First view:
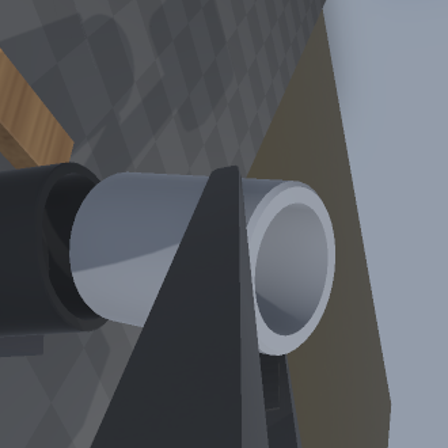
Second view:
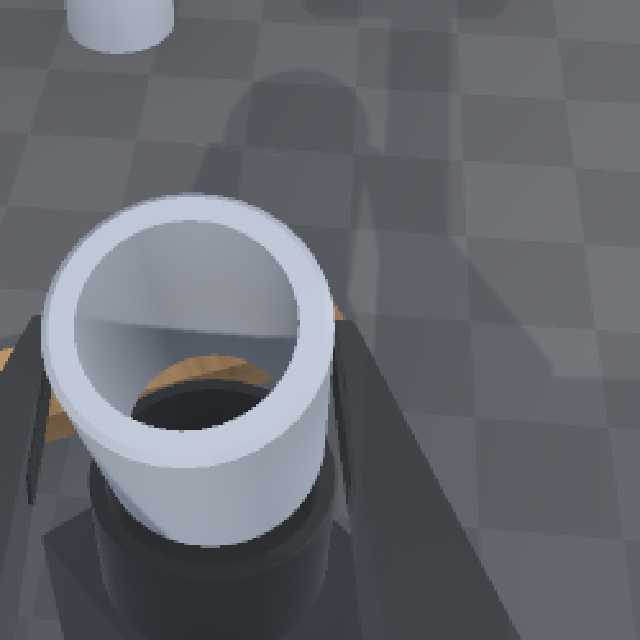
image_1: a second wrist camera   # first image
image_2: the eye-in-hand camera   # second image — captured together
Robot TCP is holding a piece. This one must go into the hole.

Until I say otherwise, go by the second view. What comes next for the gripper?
Tilt the piece's back end 4° to the right and 21° away from the viewer, pivoting on its leading end. Shift the piece 2.1 mm away from the viewer. Then slide it straight in.
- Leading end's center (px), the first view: [128, 247]
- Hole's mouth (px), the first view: [84, 247]
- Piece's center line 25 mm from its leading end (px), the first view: [204, 258]
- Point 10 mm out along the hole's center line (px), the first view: [119, 243]
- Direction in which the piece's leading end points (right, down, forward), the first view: [-0.82, -0.15, 0.55]
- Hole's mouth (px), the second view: [212, 472]
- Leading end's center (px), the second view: [212, 435]
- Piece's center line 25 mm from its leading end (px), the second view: [200, 386]
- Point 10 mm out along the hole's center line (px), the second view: [212, 437]
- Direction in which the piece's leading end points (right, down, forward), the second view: [0.05, 0.29, 0.96]
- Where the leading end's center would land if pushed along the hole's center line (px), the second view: [212, 481]
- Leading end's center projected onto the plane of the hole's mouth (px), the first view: [82, 252]

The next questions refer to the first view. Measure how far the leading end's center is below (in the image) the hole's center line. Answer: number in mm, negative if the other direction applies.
1.2

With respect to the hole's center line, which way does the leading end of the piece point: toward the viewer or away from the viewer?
Away

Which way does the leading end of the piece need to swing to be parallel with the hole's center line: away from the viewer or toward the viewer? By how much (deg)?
Toward, 19°
